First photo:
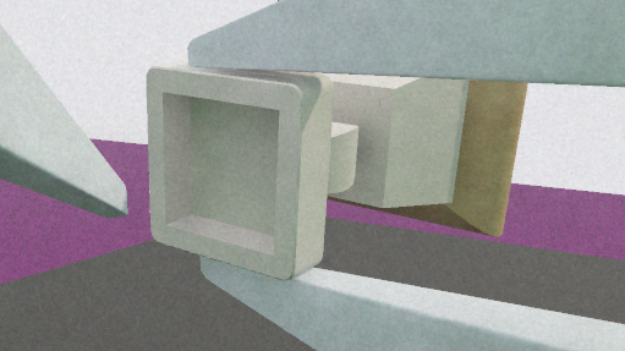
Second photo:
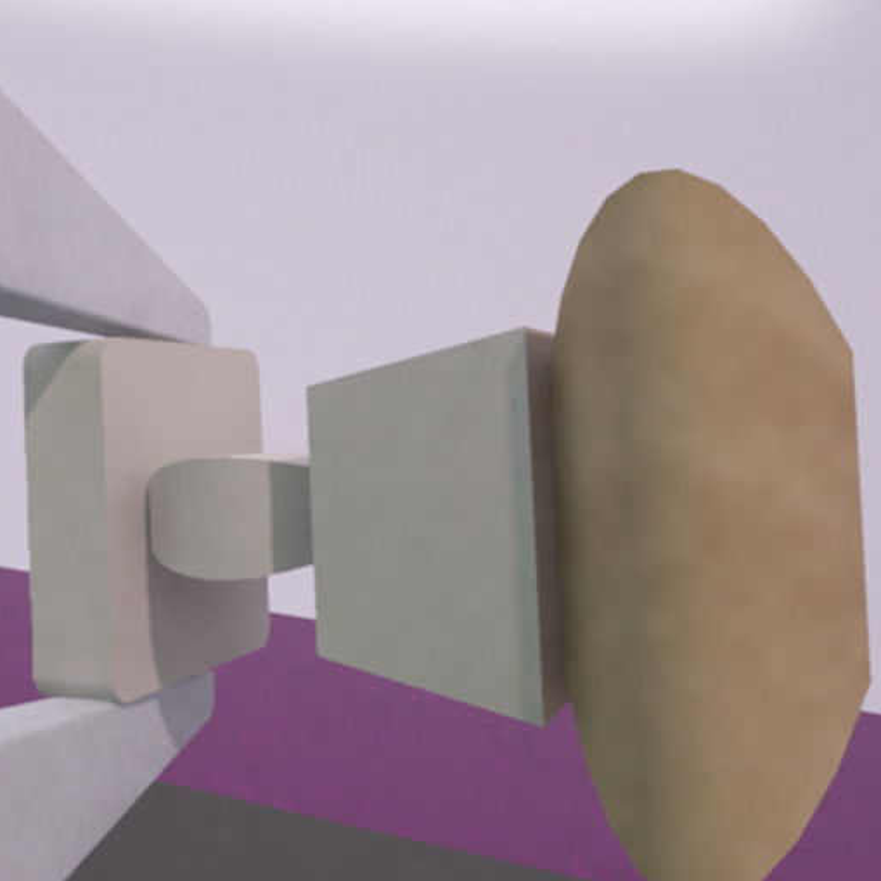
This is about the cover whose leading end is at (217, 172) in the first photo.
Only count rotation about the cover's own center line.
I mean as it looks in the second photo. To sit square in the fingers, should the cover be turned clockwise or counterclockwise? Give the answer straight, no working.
Clockwise
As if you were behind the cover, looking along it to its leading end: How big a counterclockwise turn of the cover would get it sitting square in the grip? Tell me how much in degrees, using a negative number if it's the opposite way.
-4
